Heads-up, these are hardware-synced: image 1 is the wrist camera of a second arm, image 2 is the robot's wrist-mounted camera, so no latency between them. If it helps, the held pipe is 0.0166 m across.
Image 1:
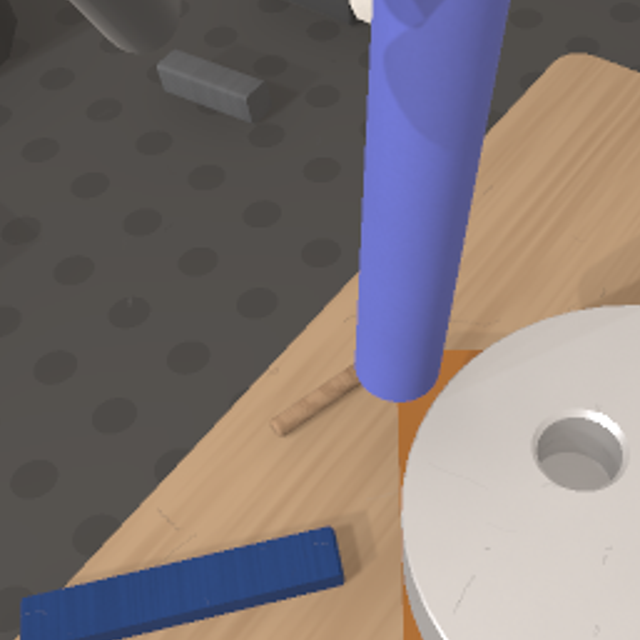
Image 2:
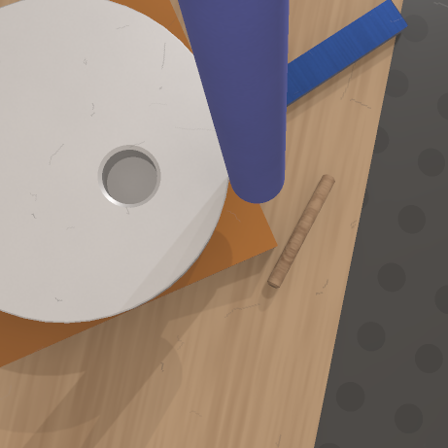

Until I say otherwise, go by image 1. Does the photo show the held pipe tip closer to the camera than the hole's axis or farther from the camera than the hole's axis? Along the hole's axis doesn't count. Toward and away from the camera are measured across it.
farther
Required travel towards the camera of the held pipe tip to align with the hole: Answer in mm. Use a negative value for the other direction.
11
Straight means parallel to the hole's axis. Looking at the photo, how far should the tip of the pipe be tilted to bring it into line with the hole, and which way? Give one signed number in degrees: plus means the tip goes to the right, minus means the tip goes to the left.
5°
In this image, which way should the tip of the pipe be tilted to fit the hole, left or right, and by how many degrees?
Right, 5 degrees
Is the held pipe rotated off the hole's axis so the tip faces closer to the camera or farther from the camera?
farther
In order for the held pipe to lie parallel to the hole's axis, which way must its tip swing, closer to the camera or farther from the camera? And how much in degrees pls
closer, 6°
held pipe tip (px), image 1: (397, 365)
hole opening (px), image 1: (580, 449)
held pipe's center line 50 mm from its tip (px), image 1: (418, 193)
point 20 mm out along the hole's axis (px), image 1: (596, 387)
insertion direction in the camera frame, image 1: [-0.08, 0.55, 0.83]
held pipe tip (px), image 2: (257, 176)
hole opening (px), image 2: (129, 176)
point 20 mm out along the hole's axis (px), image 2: (122, 165)
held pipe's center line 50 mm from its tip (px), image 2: (250, 125)
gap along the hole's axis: 6 mm
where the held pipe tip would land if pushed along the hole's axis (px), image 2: (255, 179)
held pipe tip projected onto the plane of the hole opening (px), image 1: (397, 384)
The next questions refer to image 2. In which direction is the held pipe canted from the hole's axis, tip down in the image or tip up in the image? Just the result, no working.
down
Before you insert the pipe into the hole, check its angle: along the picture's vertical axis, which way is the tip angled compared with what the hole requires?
Down
